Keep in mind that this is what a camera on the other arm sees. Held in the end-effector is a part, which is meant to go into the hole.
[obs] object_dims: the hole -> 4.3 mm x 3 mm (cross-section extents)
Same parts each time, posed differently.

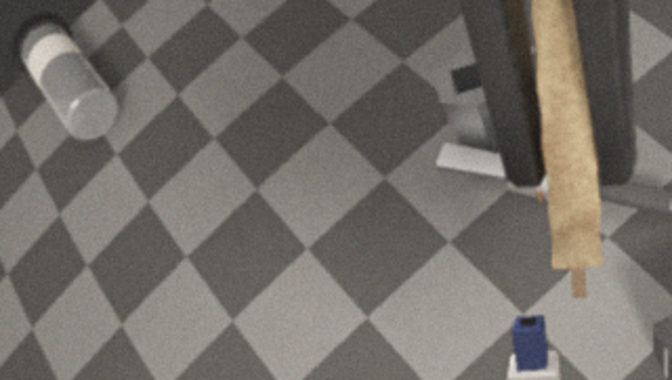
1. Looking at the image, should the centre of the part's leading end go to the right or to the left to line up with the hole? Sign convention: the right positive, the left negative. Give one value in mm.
-9.4

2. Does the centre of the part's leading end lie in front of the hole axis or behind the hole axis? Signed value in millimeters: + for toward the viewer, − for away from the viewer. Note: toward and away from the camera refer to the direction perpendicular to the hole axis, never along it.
0.5

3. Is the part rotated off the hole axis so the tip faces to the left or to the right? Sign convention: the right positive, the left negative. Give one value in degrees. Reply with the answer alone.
-1

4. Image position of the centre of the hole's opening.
(528, 321)

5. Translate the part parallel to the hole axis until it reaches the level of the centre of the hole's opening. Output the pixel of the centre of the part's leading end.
(581, 317)

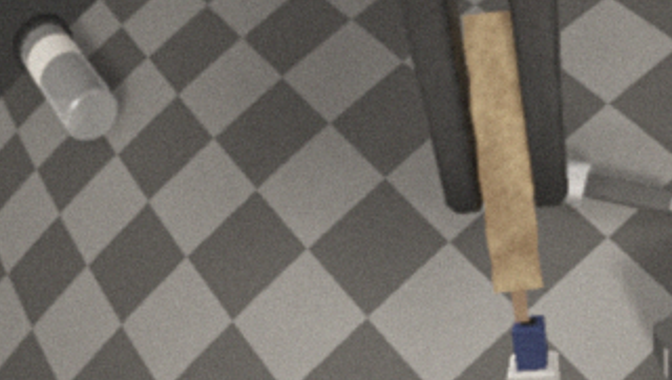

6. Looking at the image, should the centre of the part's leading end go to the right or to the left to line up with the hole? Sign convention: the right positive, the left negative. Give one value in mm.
1.1

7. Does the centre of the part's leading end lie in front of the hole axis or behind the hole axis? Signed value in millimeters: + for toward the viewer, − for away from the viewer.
0.5

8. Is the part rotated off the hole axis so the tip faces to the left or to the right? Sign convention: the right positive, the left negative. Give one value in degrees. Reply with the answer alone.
0

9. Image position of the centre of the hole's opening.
(528, 321)

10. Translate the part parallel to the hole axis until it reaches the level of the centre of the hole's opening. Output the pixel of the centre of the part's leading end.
(522, 323)
